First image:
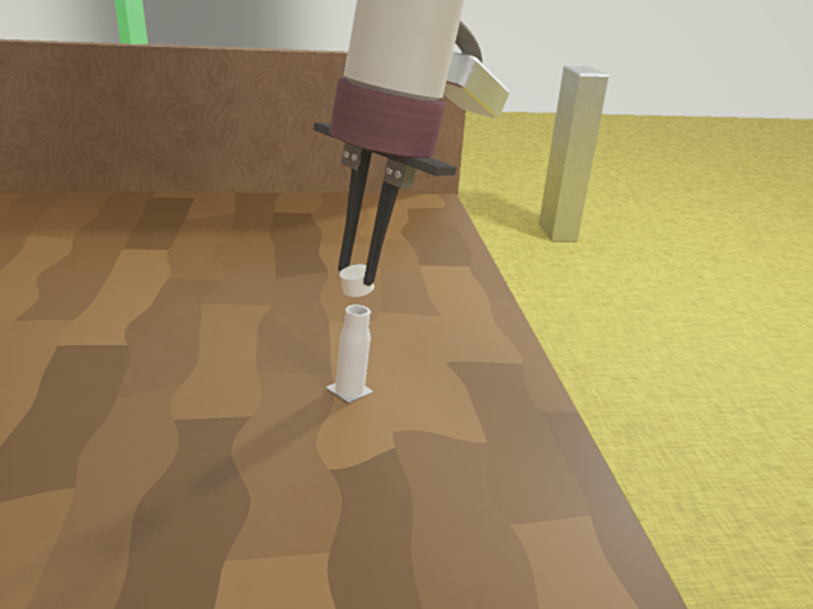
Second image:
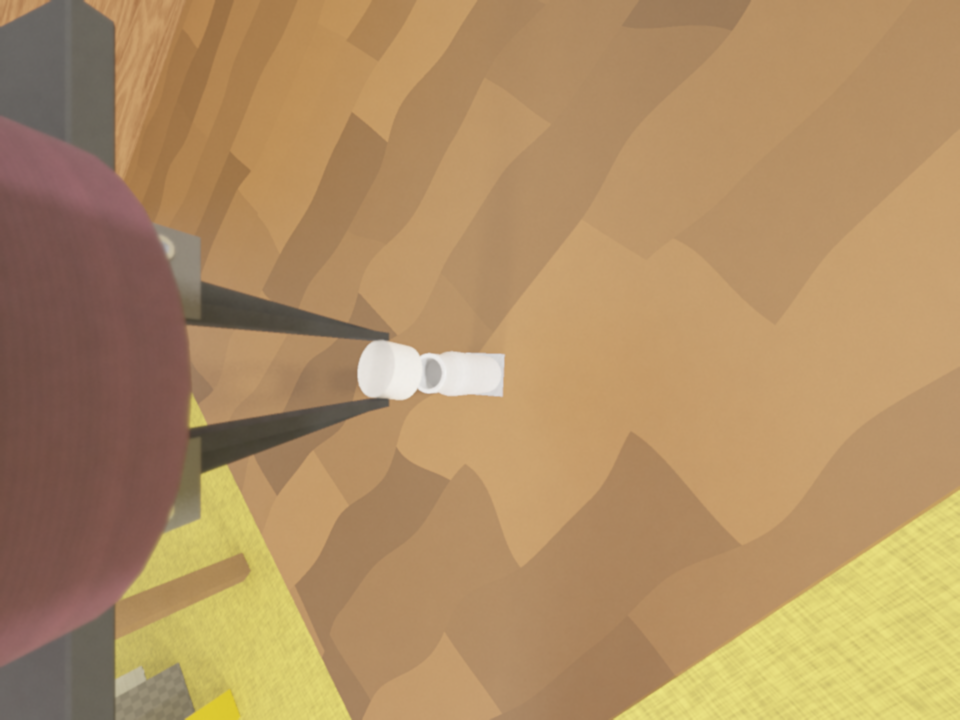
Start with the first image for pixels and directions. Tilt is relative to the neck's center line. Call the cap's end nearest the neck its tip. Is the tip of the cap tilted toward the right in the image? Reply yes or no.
yes
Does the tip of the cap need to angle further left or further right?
Further left
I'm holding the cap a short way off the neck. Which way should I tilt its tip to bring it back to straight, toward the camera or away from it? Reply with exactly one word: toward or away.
toward
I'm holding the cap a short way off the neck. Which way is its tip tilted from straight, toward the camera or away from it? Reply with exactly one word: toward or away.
away
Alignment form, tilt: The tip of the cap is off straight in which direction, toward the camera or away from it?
The tip is off straight by 6° away from the camera.
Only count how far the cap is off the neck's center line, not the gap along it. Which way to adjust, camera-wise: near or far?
Far.
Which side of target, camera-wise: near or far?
Near.
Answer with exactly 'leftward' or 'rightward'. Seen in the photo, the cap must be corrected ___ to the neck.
rightward
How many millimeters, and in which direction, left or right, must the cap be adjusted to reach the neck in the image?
1.2 mm, right
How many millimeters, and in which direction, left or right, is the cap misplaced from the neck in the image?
1.2 mm, left
